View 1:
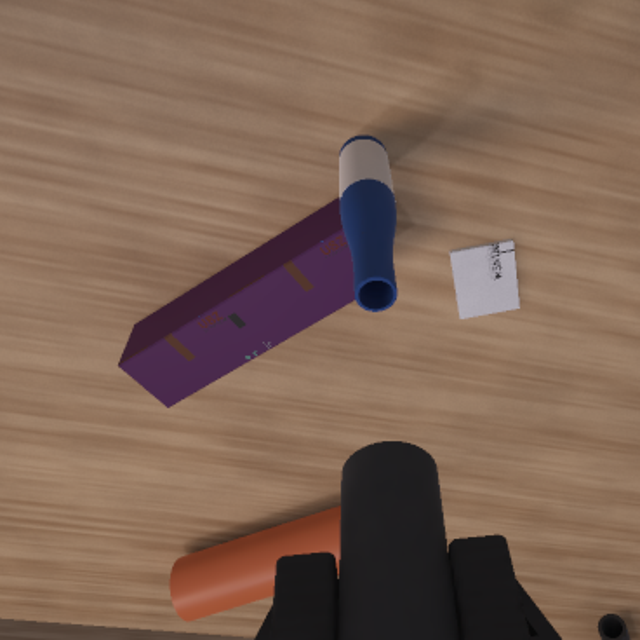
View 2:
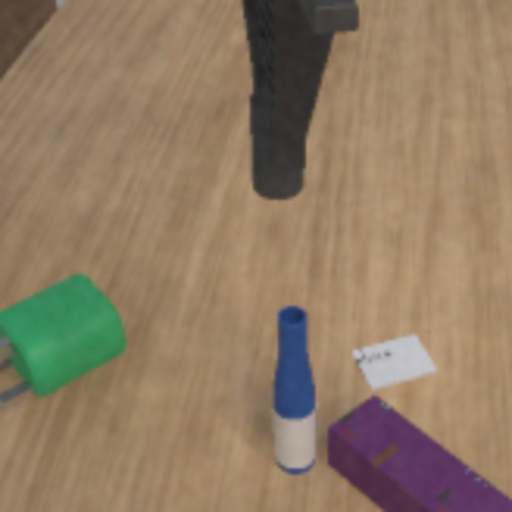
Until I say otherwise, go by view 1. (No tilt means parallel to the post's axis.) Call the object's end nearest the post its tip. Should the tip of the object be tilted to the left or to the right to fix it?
The tip should be tilted to the left.
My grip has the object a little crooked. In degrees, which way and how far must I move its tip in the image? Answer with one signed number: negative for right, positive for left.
1.6°
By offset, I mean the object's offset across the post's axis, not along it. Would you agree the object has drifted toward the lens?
Yes
